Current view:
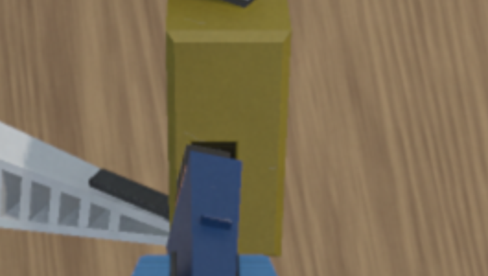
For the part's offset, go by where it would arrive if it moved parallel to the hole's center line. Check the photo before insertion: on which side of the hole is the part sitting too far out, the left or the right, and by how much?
The left, 1.7 mm
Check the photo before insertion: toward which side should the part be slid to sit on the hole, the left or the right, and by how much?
The right, 1.7 mm
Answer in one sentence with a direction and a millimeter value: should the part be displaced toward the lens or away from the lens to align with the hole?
It should be displaced 10.1 mm away from the lens.
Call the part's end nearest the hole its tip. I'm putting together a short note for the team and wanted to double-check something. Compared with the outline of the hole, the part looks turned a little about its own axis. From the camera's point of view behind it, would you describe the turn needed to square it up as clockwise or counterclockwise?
Counterclockwise
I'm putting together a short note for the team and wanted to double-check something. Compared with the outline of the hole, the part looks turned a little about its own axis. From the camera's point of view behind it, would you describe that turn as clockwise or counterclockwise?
Clockwise
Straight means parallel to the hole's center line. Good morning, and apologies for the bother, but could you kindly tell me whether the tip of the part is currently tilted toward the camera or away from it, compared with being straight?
Toward
